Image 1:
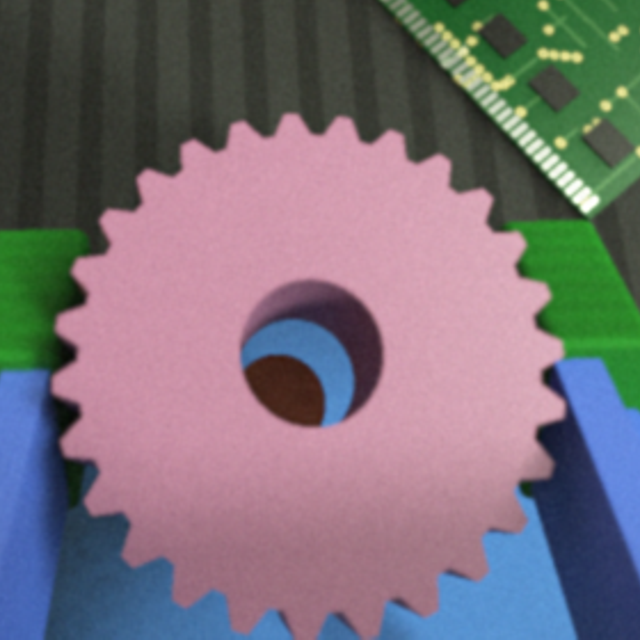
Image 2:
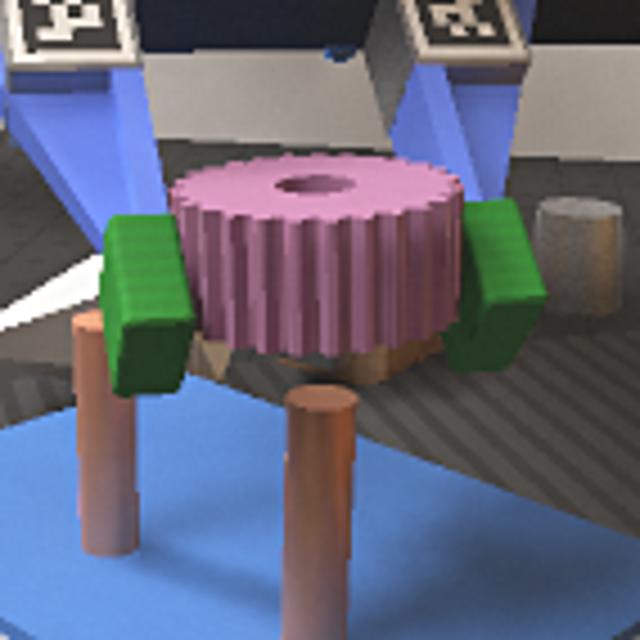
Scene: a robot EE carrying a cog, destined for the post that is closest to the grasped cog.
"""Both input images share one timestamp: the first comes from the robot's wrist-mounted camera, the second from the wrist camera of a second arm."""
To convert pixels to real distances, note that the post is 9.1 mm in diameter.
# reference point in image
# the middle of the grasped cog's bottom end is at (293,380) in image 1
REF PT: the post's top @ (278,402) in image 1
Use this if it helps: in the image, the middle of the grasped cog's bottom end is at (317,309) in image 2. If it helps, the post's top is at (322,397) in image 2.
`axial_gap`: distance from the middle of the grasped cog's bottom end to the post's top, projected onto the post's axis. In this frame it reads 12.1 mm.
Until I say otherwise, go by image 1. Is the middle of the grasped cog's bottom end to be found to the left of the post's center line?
No

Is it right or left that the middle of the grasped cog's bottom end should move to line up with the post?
Left

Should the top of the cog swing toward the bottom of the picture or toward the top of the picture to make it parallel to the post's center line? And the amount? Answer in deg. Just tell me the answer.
0°

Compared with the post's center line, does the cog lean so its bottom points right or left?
Left

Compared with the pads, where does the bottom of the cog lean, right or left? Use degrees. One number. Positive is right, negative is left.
-3

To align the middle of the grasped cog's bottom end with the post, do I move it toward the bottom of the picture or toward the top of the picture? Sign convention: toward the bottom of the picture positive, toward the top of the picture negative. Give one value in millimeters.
0.5

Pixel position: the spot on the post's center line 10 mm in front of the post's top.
(280,389)

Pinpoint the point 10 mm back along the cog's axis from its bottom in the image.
(304,363)

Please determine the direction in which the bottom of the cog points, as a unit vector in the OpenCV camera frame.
[-0.06, 0.40, 0.91]

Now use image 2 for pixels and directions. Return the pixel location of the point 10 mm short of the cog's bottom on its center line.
(316,230)

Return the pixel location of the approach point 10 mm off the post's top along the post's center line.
(324,323)

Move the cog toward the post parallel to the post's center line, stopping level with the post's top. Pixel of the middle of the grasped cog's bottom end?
(314,399)

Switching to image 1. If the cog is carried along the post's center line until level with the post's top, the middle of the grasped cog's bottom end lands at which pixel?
(289,397)

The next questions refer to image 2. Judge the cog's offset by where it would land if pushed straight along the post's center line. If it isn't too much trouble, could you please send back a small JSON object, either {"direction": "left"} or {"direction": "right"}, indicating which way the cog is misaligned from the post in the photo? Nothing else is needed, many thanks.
{"direction": "left"}
